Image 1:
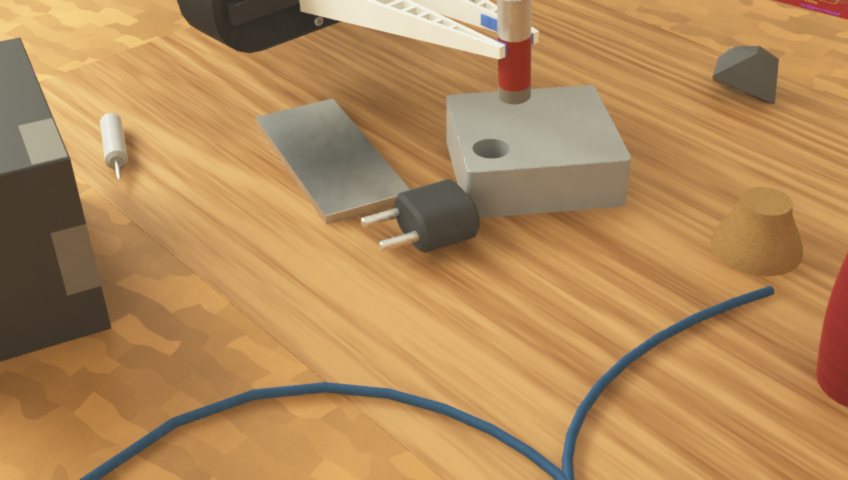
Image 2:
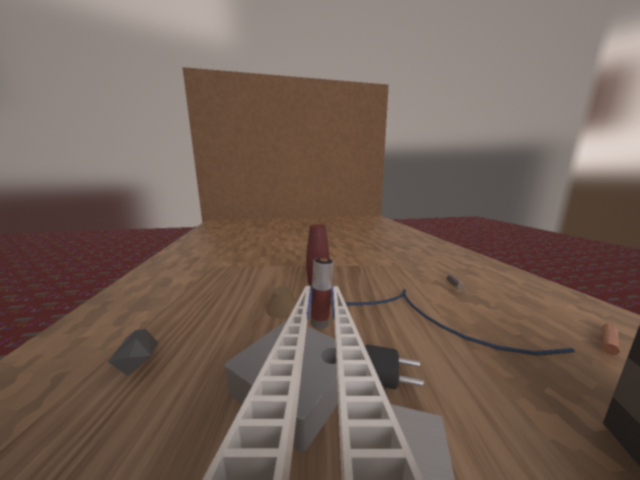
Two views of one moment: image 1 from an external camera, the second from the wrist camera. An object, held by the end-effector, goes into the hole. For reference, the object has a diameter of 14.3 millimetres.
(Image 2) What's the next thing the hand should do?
Tilt the object's back end 4° left, pivoting on its tip. Shift the object 10 mm right and 4 mm to the near side. Then slide it straight in.
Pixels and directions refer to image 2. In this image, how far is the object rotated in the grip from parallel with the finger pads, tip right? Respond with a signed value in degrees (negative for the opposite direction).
-4
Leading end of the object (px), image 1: (514, 96)
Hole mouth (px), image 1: (491, 148)
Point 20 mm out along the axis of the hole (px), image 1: (492, 109)
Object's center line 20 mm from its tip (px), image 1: (514, 56)
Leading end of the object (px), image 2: (319, 323)
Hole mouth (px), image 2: (332, 355)
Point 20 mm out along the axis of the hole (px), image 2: (332, 332)
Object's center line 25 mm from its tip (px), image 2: (321, 293)
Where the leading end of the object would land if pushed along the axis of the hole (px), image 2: (319, 351)
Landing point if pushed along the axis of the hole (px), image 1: (512, 144)
